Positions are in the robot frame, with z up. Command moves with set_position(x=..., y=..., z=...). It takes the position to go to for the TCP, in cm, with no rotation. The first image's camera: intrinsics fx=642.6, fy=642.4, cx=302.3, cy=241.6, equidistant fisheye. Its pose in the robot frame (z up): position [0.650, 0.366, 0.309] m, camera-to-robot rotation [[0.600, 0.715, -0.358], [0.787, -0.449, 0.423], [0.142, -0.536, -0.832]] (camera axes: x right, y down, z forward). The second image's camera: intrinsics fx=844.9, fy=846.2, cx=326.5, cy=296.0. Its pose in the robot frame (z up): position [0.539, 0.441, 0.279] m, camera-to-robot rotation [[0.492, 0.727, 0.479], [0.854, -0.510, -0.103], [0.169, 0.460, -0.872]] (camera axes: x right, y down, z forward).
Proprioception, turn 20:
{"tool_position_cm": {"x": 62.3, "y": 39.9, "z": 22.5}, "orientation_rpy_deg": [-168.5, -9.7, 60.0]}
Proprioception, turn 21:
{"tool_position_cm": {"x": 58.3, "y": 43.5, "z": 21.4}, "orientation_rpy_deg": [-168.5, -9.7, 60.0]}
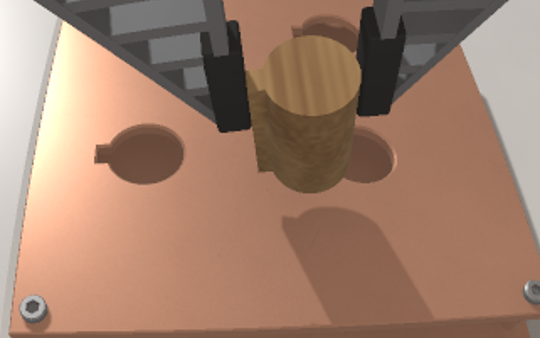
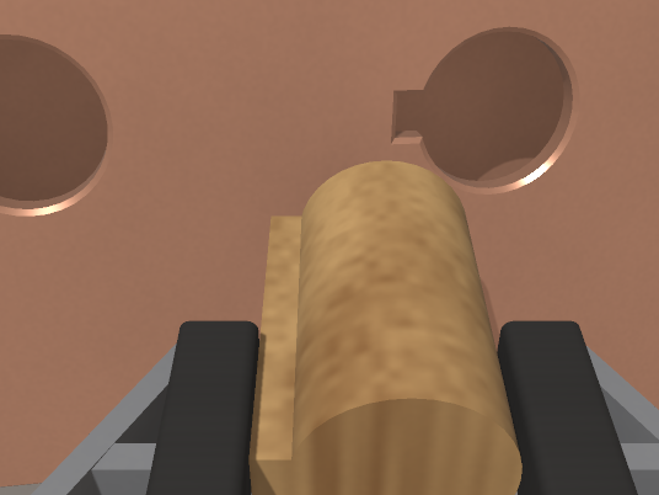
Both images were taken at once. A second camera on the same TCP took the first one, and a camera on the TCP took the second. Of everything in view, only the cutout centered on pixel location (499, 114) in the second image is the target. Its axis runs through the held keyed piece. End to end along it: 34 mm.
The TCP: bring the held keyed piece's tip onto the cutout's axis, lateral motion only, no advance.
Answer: set_position(x=58.3, y=45.4, z=21.4)
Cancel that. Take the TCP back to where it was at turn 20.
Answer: set_position(x=62.3, y=39.9, z=22.5)
